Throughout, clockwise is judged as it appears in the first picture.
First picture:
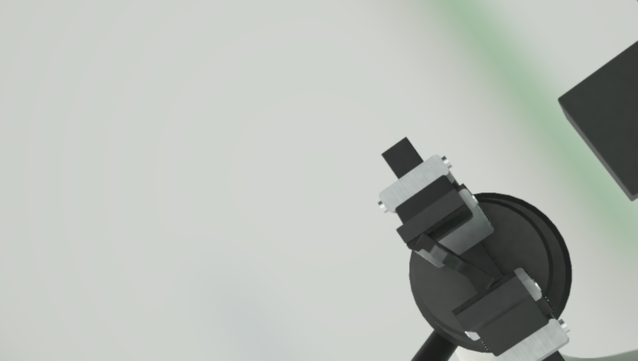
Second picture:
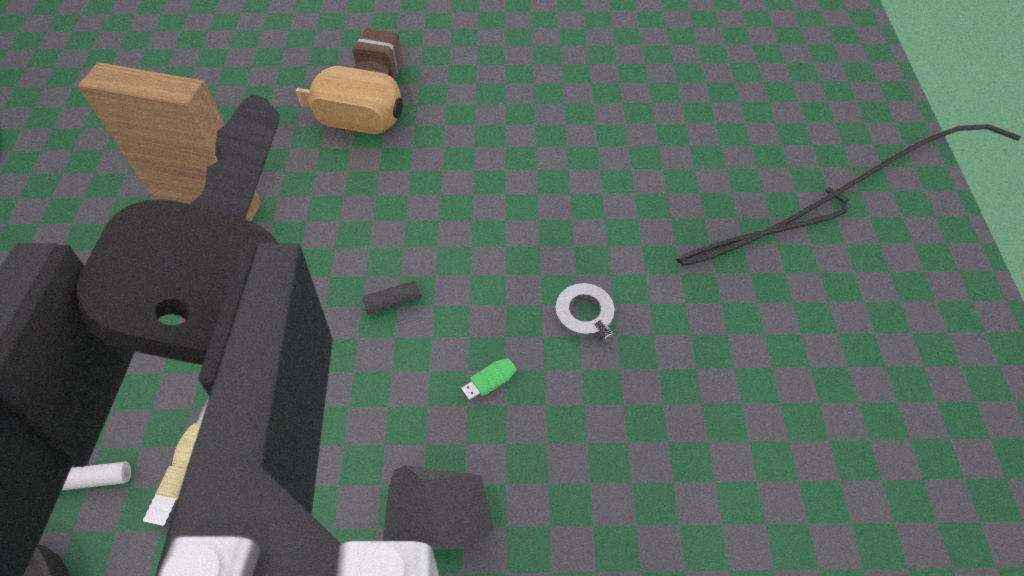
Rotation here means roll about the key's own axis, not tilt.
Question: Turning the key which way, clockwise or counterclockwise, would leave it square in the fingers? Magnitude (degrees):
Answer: Clockwise, 23 degrees
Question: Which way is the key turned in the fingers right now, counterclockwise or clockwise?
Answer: Counterclockwise
